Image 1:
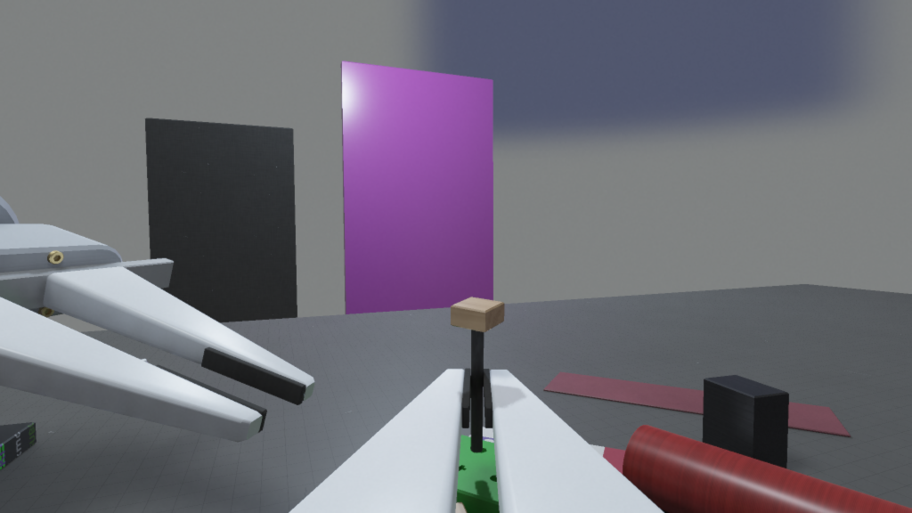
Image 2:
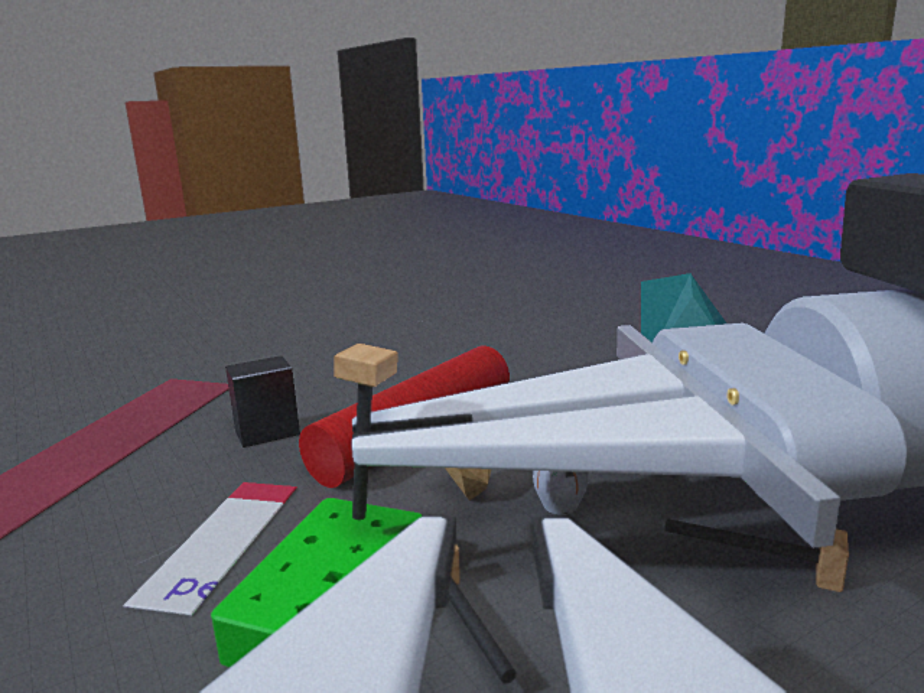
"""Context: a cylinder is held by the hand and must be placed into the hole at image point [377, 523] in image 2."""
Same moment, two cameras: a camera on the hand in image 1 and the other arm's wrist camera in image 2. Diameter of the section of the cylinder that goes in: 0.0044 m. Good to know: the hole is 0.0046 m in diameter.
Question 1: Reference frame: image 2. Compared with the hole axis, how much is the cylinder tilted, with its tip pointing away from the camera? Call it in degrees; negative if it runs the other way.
0
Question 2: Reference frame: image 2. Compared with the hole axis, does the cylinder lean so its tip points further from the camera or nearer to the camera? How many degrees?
0°
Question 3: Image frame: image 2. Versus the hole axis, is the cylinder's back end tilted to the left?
no
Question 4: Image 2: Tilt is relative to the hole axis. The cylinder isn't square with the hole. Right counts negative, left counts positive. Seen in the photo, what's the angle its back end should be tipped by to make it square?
7°
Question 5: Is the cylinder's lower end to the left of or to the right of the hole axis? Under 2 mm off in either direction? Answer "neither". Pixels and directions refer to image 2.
left
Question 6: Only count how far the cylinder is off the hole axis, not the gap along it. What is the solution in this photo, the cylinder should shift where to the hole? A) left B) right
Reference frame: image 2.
B
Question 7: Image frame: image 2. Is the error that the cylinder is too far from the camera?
No
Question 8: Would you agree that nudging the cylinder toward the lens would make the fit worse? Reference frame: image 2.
Yes
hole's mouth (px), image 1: (496, 478)
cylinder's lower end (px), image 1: (476, 449)
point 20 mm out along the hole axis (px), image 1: (496, 422)
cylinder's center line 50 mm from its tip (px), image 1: (477, 316)
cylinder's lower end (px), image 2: (359, 516)
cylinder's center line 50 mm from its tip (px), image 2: (366, 367)
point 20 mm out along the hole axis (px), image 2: (372, 469)
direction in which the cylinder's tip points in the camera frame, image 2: [-0.09, 0.95, 0.30]
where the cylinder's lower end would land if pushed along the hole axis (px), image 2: (361, 537)
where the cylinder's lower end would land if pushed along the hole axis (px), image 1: (476, 470)
